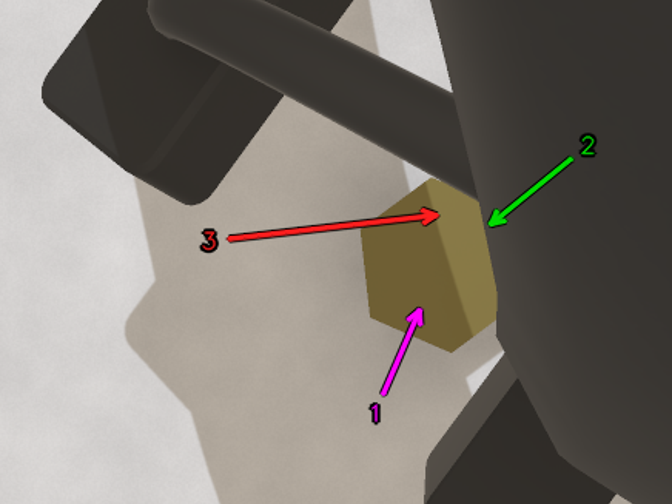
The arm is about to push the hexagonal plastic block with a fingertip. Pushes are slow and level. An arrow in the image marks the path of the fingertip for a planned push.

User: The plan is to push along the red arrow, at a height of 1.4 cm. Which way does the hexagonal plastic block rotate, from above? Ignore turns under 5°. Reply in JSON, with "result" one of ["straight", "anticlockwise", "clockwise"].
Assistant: {"result": "clockwise"}
